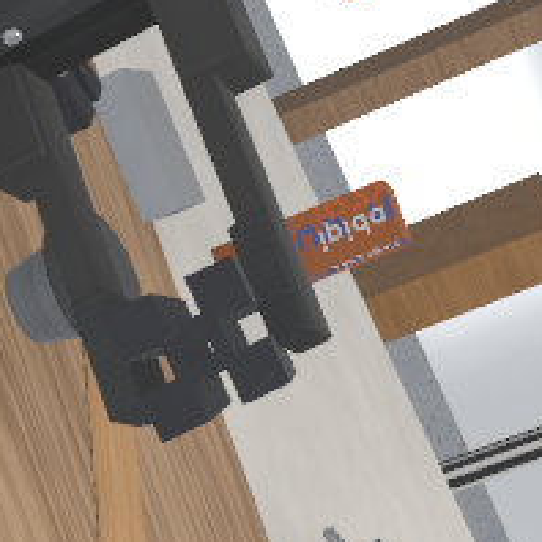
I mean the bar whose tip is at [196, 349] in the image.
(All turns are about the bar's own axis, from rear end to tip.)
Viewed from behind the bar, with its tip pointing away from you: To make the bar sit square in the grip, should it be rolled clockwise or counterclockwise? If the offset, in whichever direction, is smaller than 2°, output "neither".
neither
